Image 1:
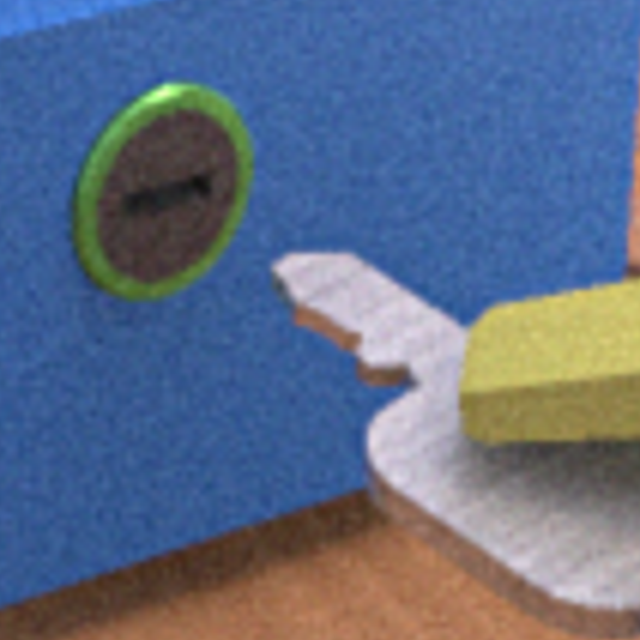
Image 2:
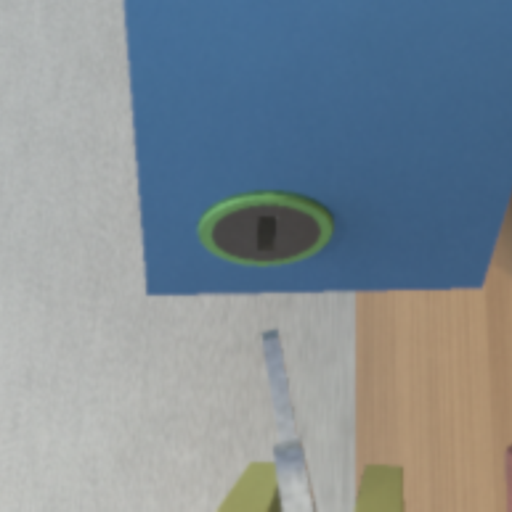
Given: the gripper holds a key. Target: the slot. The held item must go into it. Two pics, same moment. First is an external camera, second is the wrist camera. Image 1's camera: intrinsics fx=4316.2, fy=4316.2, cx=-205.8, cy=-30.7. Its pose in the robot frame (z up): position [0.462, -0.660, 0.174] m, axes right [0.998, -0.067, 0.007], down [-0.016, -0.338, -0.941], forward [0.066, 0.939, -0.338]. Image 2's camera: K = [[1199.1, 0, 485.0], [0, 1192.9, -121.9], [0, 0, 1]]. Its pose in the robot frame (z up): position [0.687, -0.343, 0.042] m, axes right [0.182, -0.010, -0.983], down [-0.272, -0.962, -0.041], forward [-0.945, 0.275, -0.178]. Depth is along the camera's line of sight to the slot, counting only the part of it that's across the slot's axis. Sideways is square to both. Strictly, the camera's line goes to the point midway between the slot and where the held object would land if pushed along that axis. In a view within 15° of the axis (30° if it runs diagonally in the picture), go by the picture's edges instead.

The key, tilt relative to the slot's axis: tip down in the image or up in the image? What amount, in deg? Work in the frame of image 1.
Up, 5.5°

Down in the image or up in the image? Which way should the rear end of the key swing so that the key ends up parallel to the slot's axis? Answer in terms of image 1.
Up

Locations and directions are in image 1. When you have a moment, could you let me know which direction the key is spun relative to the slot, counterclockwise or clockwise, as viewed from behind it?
Counterclockwise

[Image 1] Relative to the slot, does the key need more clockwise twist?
Yes.

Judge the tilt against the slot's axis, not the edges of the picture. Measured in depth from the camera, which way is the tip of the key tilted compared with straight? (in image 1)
Toward the camera

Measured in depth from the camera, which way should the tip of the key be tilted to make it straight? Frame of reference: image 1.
Away from the camera

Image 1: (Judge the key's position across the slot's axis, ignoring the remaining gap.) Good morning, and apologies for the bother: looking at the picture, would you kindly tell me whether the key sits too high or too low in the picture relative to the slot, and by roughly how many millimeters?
Too low, by 1.0 mm

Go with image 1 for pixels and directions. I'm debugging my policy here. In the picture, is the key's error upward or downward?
Downward
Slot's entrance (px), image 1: (168, 196)
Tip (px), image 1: (283, 268)
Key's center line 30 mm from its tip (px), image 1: (573, 462)
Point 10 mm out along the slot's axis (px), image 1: (249, 237)
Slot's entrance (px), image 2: (266, 233)
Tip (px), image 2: (270, 335)
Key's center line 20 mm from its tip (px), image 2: (297, 489)
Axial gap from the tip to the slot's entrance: 14.4 mm
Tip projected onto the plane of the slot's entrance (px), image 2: (273, 234)
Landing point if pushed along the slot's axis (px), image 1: (165, 208)

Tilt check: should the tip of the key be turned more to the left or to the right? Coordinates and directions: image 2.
right
